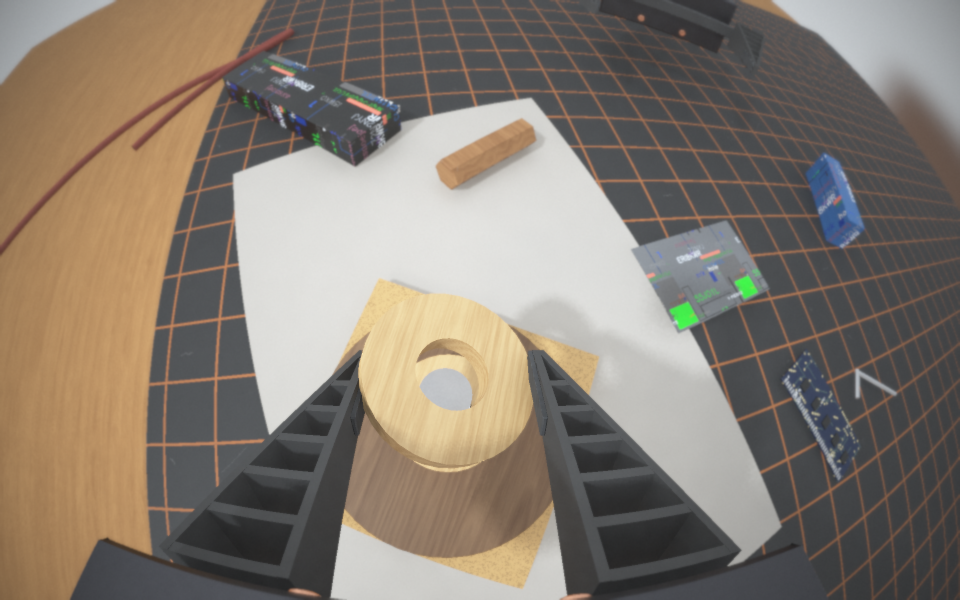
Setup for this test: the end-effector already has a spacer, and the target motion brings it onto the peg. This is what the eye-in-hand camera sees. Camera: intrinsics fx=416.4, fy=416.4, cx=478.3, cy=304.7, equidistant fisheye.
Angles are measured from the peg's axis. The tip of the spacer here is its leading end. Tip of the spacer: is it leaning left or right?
Left.
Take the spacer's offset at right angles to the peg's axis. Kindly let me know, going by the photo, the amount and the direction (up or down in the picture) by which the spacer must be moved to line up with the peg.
Down, 2 mm
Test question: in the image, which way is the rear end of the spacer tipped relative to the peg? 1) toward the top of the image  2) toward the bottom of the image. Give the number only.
1
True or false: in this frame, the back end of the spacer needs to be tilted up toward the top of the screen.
False
